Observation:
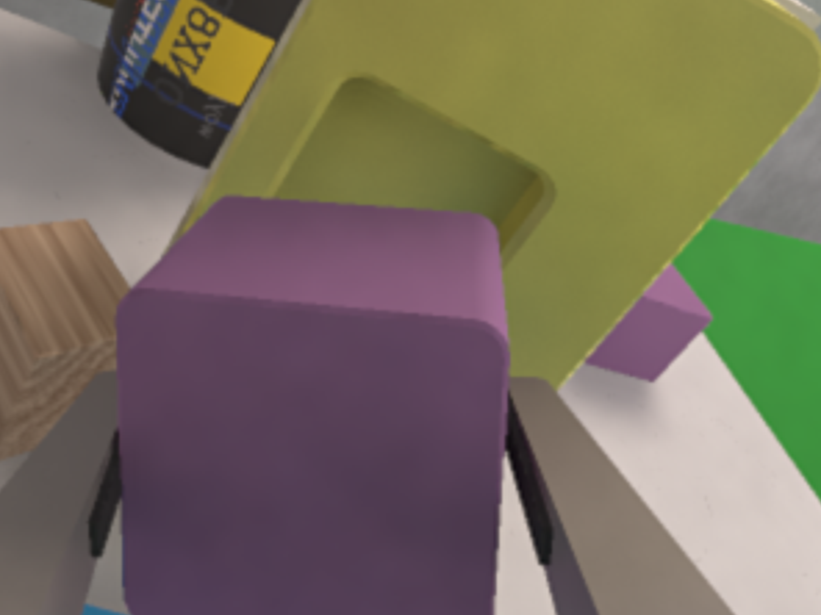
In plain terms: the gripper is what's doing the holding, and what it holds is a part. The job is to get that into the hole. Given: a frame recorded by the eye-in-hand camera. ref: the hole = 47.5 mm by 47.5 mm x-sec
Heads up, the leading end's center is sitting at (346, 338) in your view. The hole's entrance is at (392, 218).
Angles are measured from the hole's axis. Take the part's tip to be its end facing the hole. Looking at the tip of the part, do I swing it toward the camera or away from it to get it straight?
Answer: Toward
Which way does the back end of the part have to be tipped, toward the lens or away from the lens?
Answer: Away from the lens
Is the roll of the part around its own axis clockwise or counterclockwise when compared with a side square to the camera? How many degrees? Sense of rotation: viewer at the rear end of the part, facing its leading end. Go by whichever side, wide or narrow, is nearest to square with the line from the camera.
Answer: 14.3° counterclockwise
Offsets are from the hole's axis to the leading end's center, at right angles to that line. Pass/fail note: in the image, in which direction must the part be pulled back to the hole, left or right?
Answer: Right
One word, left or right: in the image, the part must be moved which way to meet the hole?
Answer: right
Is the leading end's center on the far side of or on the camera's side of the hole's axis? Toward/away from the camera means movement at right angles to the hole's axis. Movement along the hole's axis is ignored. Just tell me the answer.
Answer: Camera's side
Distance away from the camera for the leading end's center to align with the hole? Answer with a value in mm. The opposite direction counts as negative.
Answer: +1
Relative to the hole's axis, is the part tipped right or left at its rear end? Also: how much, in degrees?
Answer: 3.3° left
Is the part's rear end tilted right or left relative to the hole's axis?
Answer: Left
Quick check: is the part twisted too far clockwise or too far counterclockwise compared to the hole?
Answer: counterclockwise
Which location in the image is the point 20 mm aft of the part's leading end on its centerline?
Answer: (326, 405)
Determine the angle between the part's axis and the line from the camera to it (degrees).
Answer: 27.8
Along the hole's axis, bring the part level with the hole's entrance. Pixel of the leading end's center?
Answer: (368, 209)
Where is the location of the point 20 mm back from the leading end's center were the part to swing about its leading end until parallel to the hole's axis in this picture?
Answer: (331, 429)
